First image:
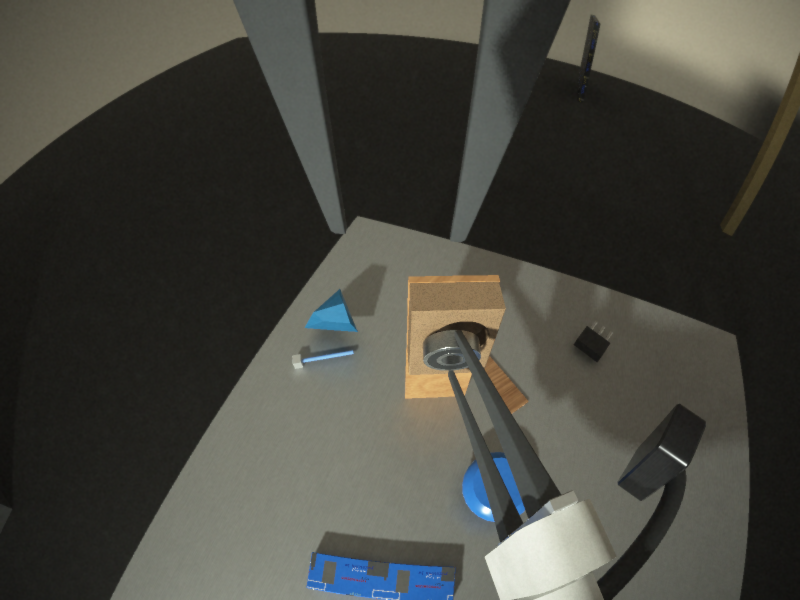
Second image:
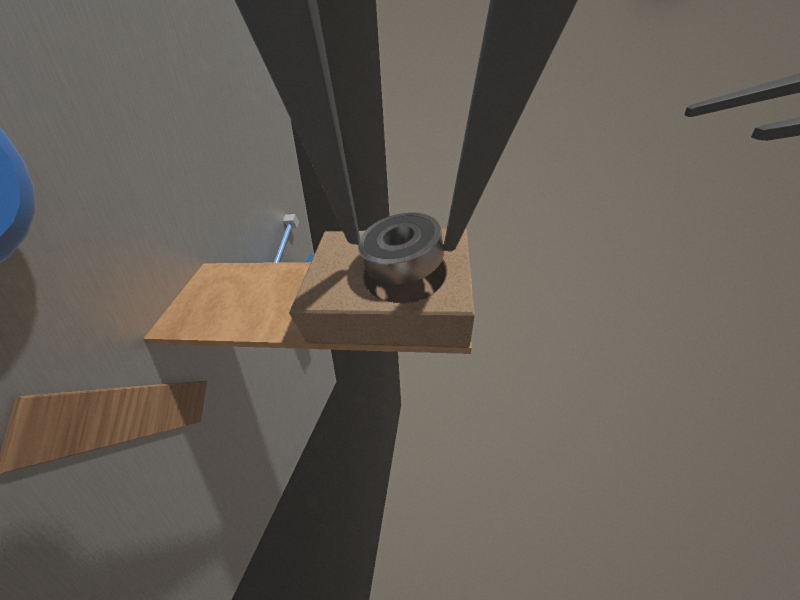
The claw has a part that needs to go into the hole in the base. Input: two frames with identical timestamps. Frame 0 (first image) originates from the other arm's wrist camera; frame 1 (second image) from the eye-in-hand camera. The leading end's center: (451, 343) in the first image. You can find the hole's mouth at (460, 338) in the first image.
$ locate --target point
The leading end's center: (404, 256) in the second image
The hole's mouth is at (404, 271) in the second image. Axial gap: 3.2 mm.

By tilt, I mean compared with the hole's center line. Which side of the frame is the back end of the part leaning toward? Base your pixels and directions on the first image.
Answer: Left

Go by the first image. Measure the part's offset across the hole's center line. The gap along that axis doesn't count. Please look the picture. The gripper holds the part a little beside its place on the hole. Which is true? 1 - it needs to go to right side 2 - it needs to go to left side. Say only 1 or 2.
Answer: 1

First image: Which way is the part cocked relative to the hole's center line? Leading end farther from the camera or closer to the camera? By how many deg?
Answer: 7° closer

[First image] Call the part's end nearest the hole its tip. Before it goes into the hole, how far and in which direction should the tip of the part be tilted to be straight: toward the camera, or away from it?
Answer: 7° away from the camera
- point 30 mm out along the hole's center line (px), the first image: (466, 376)
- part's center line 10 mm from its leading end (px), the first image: (452, 356)
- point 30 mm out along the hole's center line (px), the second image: (398, 217)
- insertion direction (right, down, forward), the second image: [0.10, 0.66, 0.74]
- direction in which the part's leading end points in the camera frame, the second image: [0.21, 0.68, 0.71]
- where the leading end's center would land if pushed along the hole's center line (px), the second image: (404, 261)
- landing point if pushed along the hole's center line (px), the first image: (450, 339)
